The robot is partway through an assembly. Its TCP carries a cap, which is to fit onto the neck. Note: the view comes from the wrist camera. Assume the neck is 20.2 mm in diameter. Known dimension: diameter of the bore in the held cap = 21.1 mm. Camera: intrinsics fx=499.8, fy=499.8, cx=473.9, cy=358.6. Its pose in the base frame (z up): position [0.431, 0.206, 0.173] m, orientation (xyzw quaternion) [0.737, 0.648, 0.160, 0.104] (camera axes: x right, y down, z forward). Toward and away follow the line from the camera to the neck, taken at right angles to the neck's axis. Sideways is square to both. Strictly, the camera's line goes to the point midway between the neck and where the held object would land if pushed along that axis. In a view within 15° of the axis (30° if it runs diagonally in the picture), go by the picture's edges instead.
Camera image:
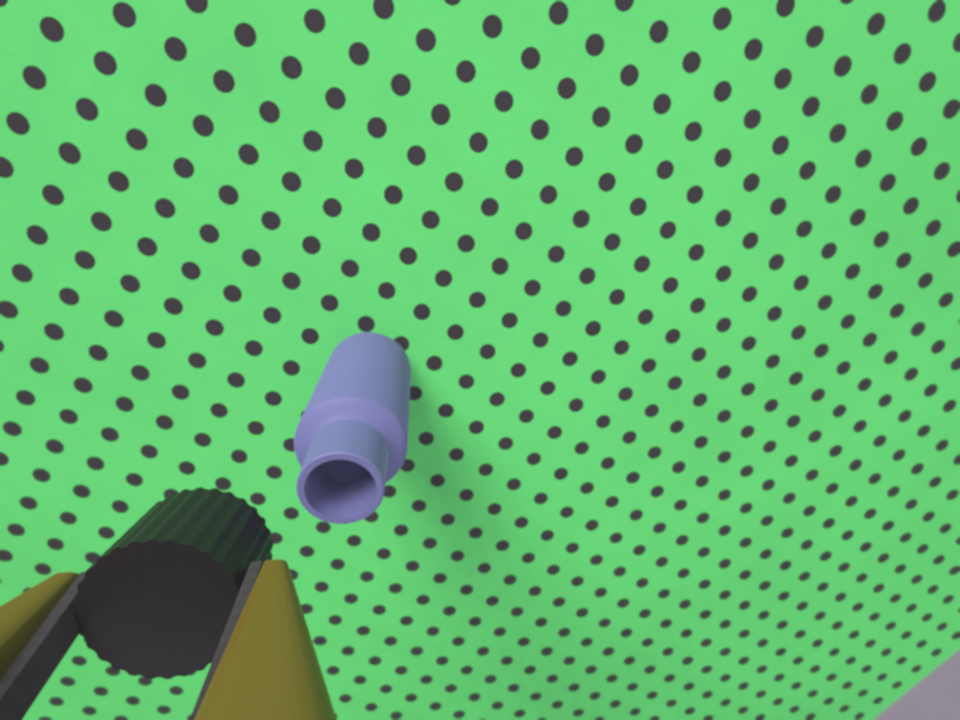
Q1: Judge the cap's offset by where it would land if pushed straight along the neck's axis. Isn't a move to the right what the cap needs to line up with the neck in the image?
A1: Yes
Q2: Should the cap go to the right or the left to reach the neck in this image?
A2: The right
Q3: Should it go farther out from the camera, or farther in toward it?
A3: Farther in toward the camera, 13.9 mm.
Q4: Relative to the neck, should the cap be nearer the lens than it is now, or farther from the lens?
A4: Nearer
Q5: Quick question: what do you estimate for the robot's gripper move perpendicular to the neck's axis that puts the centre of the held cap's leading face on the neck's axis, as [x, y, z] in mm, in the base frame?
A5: [-0.3, 26.1, 0.0]
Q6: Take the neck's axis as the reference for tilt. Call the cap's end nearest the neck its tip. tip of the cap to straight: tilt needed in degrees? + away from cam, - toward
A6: -9°
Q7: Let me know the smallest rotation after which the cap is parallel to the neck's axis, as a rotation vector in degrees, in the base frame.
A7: [2, 10, 0]
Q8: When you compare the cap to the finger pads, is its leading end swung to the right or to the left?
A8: left
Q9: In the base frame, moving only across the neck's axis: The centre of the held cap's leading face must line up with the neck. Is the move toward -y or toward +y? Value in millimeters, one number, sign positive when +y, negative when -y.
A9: 26.1
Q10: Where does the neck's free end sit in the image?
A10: (340, 489)
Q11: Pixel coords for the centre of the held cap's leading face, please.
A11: (205, 547)
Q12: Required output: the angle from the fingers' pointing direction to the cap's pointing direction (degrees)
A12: 15
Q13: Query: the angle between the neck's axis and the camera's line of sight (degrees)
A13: 36
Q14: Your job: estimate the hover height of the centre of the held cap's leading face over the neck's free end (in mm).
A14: 12.8
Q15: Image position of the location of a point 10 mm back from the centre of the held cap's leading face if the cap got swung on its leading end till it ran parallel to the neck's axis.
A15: (184, 585)
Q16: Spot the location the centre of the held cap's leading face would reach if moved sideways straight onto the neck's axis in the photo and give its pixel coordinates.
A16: (331, 526)
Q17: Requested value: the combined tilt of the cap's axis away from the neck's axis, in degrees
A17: 10
